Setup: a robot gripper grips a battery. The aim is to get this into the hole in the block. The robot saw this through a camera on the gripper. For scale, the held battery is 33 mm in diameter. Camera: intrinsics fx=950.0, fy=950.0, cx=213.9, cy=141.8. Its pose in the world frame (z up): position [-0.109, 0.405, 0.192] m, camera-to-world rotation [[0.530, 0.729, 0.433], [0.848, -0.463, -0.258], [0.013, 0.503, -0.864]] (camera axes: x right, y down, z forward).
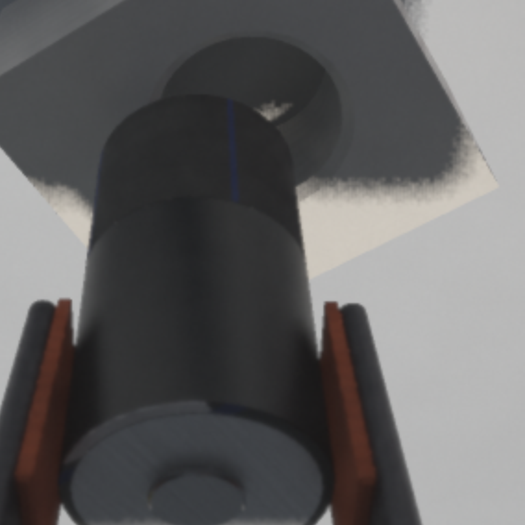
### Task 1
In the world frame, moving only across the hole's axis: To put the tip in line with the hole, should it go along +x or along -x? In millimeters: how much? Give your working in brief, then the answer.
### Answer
Move right ≈ 9.8 mm, along [0.50, 0.87, 0.00]
Move farther from the camera ≈ -1.7 mm, along [0.87, -0.50, 0.00]
x: 9.8 × 0.5 + -1.7 × 0.87 = 3.4 mm
So: +x, 3.4 mm
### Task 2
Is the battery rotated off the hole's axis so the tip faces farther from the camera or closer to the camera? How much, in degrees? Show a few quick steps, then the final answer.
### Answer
If it were straight, the battery would be seen about 32° from end-on
It's seen about 38° from end-on
Its tail end leans 38 - 32 = 6° farther from the camera, so its tip points closer to the camera
So: closer, 6 degrees
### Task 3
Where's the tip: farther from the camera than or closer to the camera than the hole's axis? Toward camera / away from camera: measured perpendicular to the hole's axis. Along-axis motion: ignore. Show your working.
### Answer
Tip at (196, 173), hole at (250, 127)
Gap along the axis ≈ 12.2 mm
Pushed straight in, it lands at (196, 137)
Its miss has a component of 8.4 px farther from the camera
Scale that way ≈ 4.81 px/mm
Offset = 8.4 / 4.81 = 1.7 mm
So: farther
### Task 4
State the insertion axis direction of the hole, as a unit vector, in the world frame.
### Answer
[0.00, 0.00, -1.00]
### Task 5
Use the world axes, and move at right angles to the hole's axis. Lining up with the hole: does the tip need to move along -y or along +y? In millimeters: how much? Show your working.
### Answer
Move right ≈ 9.8 mm, along [0.50, 0.87, 0.00]
Move farther from the camera ≈ -1.7 mm, along [0.87, -0.50, 0.00]
y: 9.8 × 0.87 + -1.7 × -0.5 = 9.4 mm
So: +y, 9.4 mm
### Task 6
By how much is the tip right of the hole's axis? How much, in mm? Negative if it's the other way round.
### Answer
-9.8
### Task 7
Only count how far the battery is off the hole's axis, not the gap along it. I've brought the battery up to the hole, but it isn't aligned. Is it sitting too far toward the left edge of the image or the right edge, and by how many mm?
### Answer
The left edge, 9.8 mm
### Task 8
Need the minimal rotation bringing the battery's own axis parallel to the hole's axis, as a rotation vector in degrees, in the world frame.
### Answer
[-3, -5, 0]
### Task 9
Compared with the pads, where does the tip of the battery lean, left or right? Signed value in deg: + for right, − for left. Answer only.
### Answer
-1
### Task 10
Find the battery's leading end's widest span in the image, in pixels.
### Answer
193 px
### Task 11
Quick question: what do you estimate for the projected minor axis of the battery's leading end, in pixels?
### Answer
151 px
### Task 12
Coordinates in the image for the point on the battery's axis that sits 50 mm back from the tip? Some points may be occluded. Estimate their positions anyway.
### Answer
(196, 416)
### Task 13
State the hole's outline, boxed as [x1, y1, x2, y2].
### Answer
[156, 41, 343, 204]
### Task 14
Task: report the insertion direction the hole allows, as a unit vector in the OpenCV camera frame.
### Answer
[-0.01, -0.50, 0.86]
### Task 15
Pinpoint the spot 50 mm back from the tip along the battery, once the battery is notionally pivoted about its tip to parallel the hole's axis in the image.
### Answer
(194, 387)
